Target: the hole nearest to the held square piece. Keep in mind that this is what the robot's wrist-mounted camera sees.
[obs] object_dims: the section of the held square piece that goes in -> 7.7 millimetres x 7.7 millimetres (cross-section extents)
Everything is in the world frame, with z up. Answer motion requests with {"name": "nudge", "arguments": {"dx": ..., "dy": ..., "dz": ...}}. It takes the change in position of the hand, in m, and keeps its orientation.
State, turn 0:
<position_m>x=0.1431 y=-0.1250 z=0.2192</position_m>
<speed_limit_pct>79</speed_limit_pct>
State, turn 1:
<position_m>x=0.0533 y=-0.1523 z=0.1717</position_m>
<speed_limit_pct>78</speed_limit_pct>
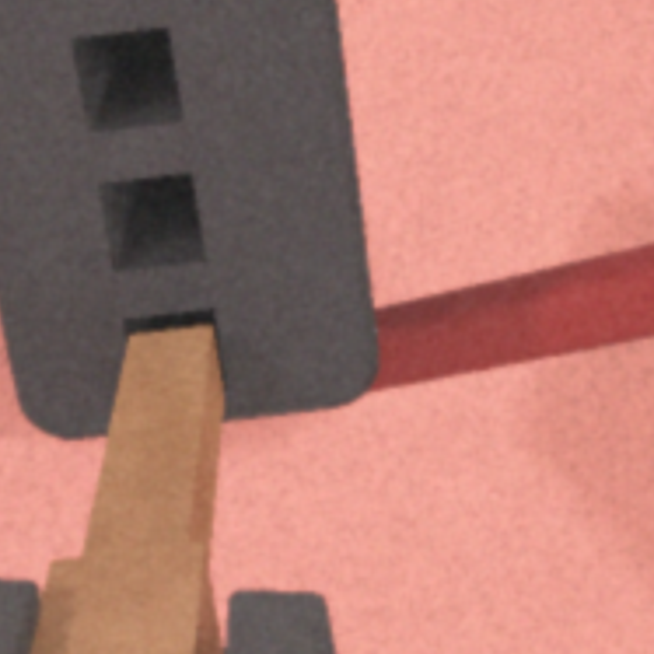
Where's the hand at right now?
x=0.0533 y=-0.1523 z=0.1717
